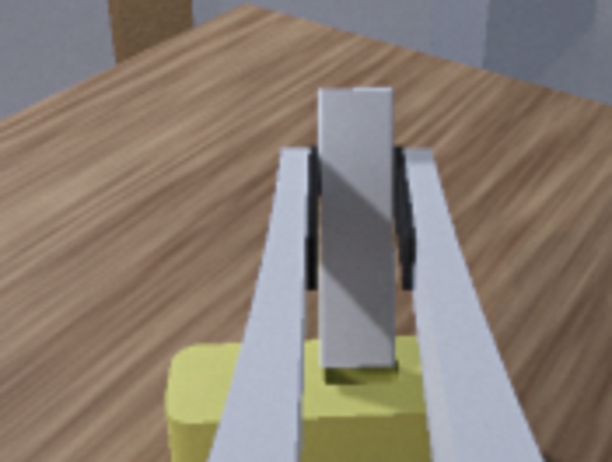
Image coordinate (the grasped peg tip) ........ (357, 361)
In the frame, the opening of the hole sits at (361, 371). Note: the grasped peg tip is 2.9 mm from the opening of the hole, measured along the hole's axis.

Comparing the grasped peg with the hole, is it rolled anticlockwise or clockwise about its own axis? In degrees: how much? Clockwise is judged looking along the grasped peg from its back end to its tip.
clockwise, 3°
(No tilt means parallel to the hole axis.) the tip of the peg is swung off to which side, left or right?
right
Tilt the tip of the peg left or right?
Left
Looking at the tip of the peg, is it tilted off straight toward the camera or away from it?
Toward
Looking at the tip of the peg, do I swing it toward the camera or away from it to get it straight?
Away
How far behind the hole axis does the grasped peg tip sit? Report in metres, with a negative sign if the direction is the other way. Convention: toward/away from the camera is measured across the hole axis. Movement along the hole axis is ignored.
-0.0003
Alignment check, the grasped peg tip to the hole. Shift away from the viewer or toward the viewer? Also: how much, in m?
away, 0.0003 m
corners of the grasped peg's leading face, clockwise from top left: (320, 356), (393, 355), (395, 366), (320, 367)
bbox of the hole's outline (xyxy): [322, 357, 402, 386]
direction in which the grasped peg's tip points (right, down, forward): [0.01, 1.00, 0.03]
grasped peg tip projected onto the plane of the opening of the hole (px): (357, 372)
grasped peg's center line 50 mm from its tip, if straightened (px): (362, 138)
